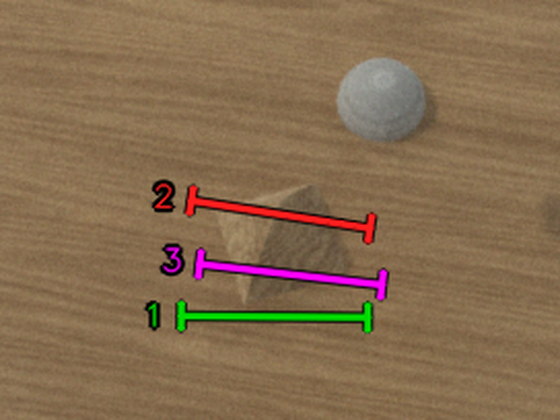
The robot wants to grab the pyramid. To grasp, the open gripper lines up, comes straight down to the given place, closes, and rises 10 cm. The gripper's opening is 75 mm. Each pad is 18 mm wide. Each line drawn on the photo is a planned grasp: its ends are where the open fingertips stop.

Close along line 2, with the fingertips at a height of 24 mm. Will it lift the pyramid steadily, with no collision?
No.
